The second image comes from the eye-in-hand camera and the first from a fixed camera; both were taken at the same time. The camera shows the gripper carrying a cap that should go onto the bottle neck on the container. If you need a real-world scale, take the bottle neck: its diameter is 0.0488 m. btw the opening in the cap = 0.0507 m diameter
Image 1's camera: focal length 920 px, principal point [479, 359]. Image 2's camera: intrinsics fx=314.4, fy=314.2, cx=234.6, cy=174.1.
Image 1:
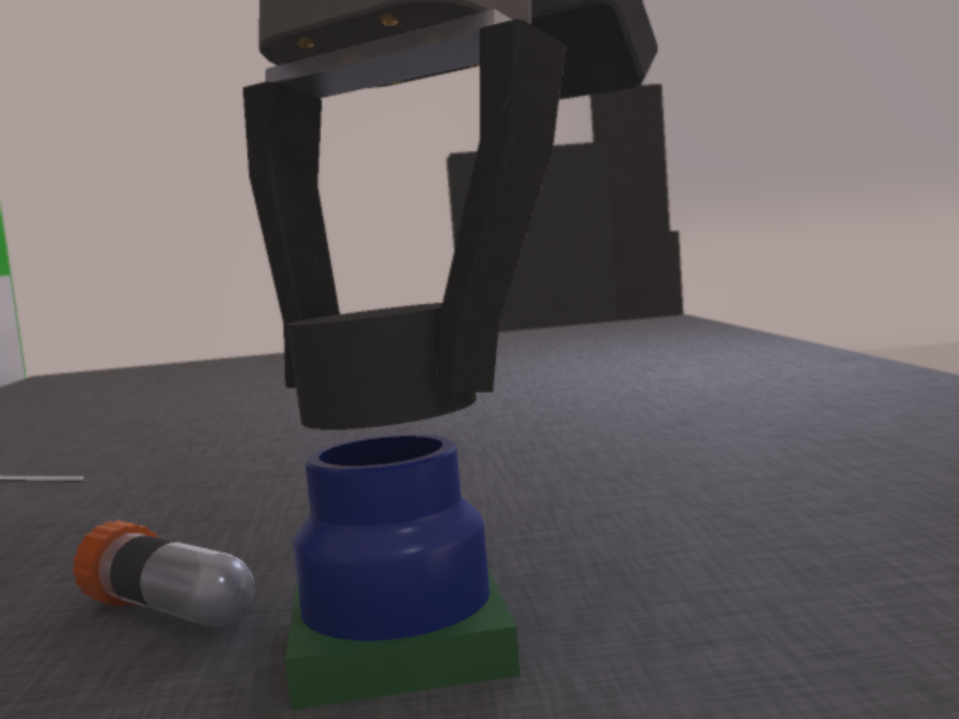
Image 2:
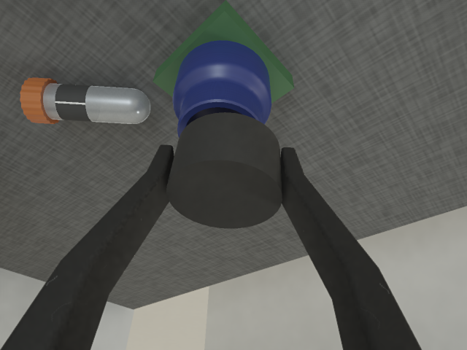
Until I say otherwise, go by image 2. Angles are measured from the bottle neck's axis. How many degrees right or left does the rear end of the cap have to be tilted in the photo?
2.3° right.
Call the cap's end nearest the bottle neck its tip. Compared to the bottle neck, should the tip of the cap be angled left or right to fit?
Left.
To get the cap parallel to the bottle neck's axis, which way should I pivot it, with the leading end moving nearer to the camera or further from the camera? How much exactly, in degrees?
0.5 degrees further
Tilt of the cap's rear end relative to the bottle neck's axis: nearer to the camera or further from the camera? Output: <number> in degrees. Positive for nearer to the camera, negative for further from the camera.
-0.5
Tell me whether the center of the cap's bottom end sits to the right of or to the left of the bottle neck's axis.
right
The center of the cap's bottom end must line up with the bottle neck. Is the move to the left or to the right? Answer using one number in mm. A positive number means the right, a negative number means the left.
-5.5
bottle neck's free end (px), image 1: [381, 450]
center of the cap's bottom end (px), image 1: [389, 410]
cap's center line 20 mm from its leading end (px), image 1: [381, 348]
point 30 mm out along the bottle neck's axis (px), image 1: [371, 357]
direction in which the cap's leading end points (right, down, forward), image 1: [0.12, 0.99, 0.11]
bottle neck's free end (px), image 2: [219, 135]
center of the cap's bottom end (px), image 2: [228, 152]
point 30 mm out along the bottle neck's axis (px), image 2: [216, 175]
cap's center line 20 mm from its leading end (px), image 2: [225, 181]
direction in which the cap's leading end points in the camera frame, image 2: [0.06, -0.76, 0.64]
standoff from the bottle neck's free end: 13.2 mm
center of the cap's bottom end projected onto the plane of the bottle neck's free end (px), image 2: [229, 136]
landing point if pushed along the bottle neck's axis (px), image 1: [393, 451]
